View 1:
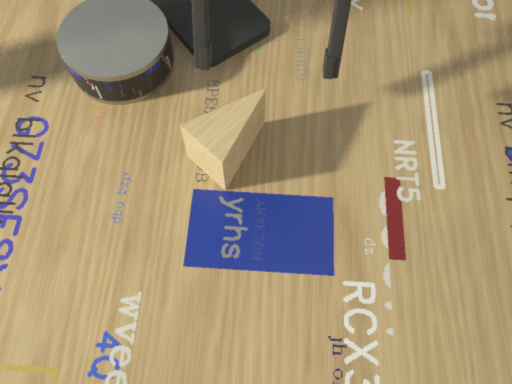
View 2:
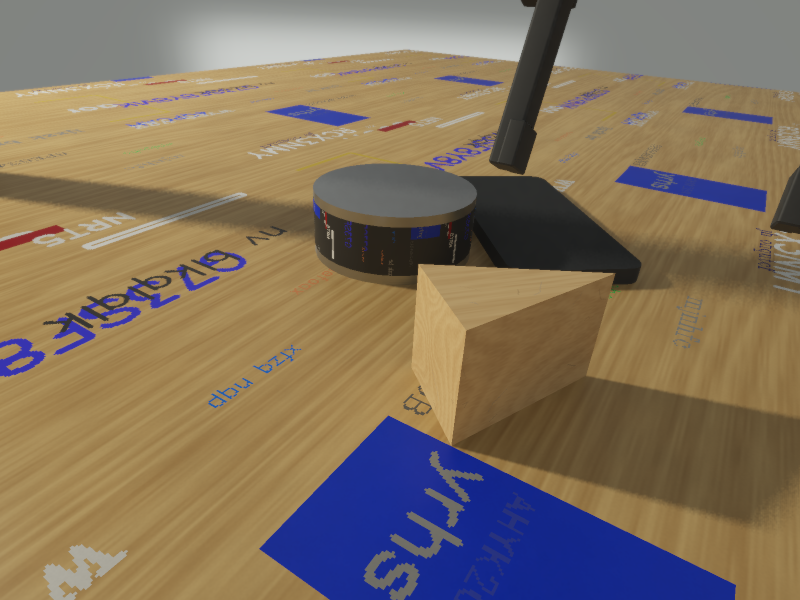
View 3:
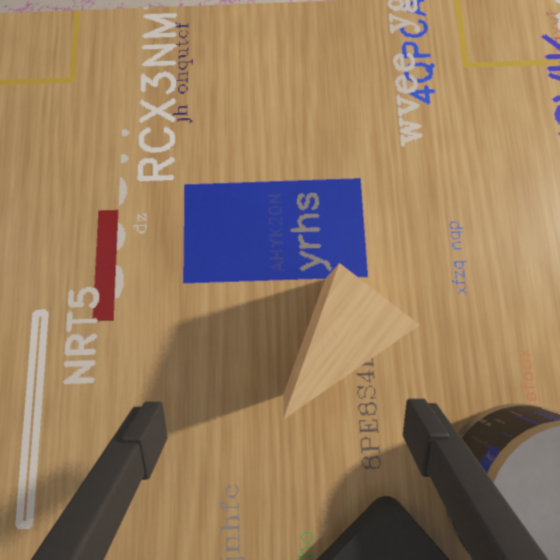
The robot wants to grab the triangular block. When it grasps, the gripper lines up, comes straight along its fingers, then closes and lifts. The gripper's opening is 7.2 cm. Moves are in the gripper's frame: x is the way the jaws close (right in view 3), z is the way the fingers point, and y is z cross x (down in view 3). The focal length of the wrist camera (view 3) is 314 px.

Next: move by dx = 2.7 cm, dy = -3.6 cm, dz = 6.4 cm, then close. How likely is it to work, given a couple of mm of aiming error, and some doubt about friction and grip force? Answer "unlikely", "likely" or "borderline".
borderline

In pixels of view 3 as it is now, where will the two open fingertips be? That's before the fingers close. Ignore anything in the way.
(262, 257) and (418, 255)

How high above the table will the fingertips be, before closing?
3.1 cm

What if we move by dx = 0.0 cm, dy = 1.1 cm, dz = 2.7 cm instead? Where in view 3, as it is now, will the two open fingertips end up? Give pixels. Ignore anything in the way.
(192, 394) and (375, 391)

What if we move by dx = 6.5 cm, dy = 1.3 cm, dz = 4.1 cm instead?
(350, 376) and (515, 374)

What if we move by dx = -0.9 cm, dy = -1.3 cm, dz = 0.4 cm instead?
(135, 374) and (372, 371)

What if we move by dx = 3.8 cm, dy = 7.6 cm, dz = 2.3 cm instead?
(291, 524) and (454, 522)

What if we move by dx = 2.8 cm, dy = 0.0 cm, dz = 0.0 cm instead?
(257, 419) and (496, 416)

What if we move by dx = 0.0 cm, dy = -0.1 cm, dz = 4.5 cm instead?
(201, 345) and (365, 343)
